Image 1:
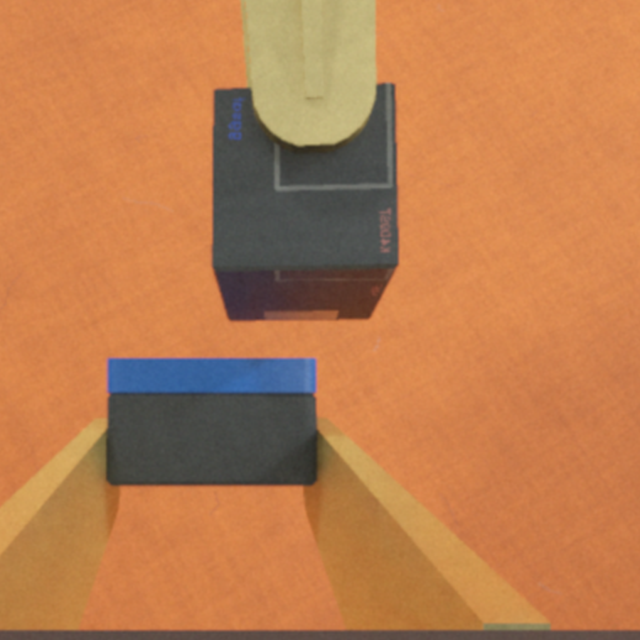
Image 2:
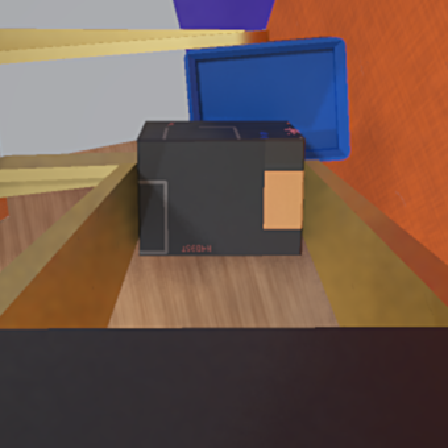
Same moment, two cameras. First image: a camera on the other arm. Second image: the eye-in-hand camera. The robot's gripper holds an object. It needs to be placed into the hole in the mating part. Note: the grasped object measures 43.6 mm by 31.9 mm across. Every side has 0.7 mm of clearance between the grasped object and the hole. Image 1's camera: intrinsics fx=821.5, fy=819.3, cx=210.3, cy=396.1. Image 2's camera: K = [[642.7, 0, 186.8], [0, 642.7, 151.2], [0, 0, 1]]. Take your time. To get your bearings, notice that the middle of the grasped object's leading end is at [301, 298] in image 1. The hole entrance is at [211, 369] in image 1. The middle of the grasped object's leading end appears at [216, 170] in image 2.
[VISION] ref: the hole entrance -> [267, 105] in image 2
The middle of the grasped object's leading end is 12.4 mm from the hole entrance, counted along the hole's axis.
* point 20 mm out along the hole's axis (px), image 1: [211, 278]
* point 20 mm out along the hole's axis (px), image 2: [271, 113]
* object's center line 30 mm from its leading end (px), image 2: [220, 195]
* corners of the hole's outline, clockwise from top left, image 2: [194, 59], [335, 47], [339, 150], [202, 160]
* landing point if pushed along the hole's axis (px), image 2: [217, 162]
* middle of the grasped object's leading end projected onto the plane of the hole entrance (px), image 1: [301, 361]
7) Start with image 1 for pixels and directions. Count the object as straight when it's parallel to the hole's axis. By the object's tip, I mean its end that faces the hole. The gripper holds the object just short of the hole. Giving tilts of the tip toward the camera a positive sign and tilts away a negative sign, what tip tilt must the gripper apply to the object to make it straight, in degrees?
-4°
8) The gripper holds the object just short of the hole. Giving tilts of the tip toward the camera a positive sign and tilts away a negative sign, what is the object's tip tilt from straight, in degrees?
+4°
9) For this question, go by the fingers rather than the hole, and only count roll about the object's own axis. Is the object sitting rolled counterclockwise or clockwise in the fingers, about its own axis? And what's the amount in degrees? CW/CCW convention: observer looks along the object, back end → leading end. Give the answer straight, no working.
clockwise, 1°
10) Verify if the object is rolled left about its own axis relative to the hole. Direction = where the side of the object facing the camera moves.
yes
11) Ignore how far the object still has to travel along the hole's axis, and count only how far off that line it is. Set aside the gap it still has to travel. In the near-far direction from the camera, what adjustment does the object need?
Move it farther from the camera.
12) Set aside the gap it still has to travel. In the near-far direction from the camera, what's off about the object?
It's too near the camera.
